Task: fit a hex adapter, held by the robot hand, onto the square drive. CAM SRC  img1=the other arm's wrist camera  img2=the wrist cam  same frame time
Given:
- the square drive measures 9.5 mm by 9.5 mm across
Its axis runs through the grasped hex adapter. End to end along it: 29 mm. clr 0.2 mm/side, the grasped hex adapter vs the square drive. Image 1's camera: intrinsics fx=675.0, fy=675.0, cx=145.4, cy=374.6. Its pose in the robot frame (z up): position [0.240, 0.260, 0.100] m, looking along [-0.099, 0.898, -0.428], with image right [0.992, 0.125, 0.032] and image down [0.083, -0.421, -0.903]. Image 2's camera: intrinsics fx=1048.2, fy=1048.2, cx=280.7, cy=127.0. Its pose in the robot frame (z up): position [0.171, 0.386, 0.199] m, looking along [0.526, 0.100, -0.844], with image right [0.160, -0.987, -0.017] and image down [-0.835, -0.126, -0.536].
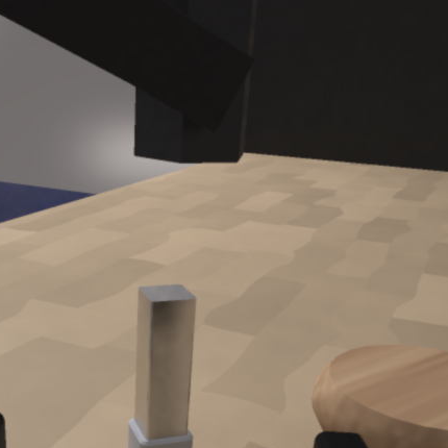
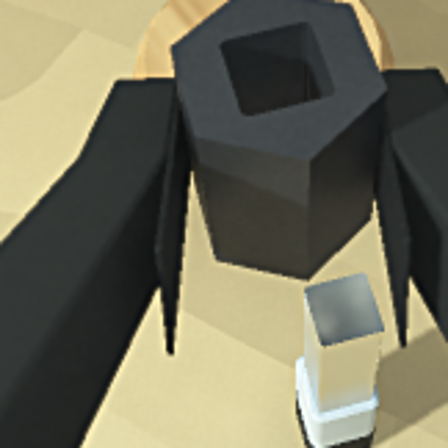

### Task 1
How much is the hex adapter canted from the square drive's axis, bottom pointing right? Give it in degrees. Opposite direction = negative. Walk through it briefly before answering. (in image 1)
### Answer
Bottom at (190, 155)
20 mm back along its center line: (196, 42)
If it were straight, that would be at (196, 42)
The difference has a component of 0.0 px right
At about 5.47 px/mm, that's 0.0 / 5.47 = 0.0 mm
Its rear end leans asin(0.0 / 20) = 0° that way
So: 0
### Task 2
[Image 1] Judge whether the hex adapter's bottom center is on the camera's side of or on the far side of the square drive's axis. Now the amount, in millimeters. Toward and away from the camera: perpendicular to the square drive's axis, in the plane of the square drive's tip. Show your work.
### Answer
Image 1: bottom at (190, 155), square drive at (166, 292)
Image 2: bottom at (281, 201), square drive at (343, 308)
Let g be the gap along the axis, d the offset away from image 1's camera, and s the offset to the right in image 1
s ≈ 3.1 mm
In image 1 it looks 26.7 mm out along the axis: 0.95 g + 0.31 d = 26.7
In image 2 it looks -8.9 mm across the axis (right is positive): -1.0 d - 0.02 s = -8.9
Solving: g = 25.2 mm, d = 8.8 mm
So: Far side, 8.8 mm
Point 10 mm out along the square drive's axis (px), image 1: (169, 243)
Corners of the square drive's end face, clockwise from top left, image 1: (137, 286), (181, 284), (197, 298), (151, 301)
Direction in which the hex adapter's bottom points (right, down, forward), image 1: [-0.03, 0.90, 0.43]
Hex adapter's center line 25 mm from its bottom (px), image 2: (277, 88)
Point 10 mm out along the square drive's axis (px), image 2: (346, 280)
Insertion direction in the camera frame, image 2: [0.02, 0.54, 0.84]
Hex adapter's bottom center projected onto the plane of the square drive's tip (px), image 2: (284, 284)
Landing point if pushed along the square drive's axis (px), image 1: (182, 280)
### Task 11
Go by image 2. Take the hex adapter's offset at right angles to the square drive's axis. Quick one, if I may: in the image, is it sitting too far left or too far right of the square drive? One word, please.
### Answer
left
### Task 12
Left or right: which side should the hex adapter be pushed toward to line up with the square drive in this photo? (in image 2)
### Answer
right
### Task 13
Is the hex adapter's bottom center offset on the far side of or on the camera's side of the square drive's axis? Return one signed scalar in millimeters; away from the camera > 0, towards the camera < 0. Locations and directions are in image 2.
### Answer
3.6
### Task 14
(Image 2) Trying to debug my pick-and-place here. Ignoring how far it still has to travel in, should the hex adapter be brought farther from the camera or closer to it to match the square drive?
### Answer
Closer
